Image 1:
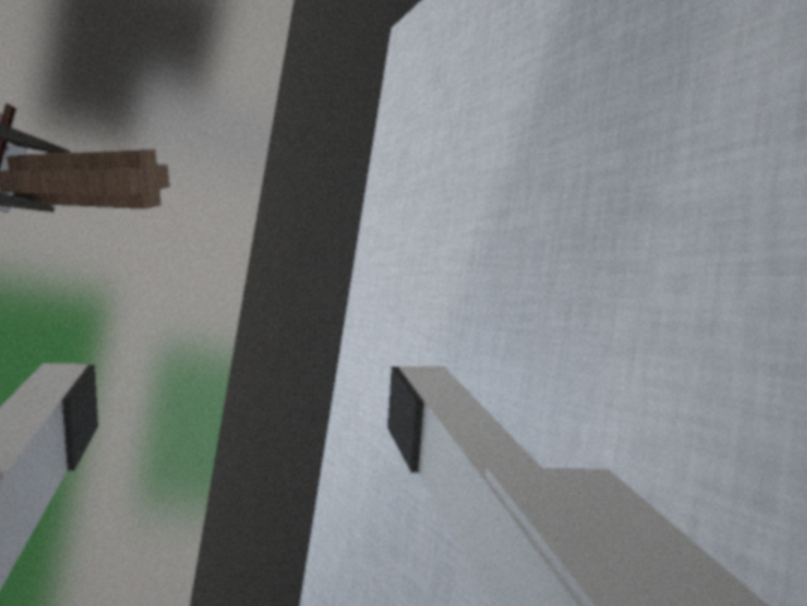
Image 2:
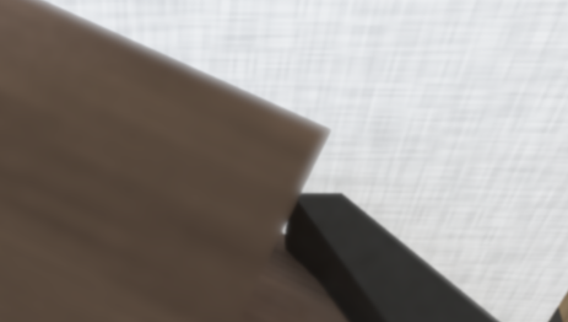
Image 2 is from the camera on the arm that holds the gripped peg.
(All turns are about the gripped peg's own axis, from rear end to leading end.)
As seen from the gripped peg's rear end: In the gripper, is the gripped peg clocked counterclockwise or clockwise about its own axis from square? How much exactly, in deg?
24° clockwise

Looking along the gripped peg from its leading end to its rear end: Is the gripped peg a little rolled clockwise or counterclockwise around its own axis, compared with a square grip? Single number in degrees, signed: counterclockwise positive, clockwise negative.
24
